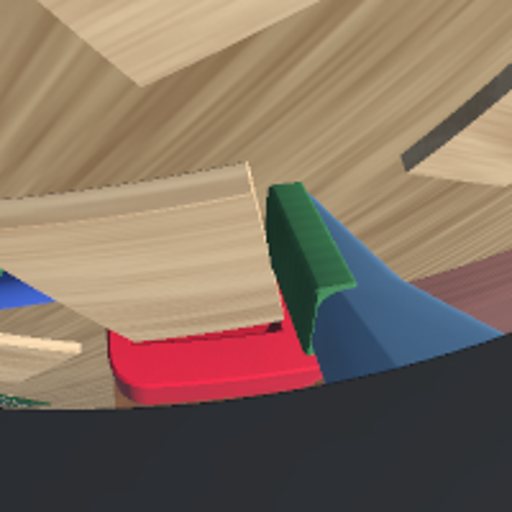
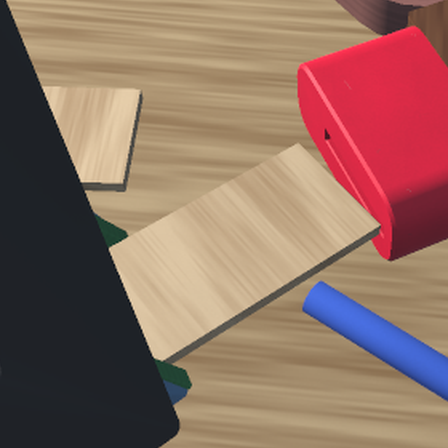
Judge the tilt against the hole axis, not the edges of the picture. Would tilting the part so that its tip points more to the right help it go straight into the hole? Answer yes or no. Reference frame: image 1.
no

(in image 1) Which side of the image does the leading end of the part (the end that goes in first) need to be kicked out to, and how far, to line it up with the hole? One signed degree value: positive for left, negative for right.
13°

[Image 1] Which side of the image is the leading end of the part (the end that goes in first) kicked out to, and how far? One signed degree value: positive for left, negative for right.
-13°

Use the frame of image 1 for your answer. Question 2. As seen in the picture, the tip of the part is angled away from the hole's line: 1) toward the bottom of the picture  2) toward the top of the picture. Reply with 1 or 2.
2

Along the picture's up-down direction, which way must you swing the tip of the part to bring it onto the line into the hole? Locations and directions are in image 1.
Downward
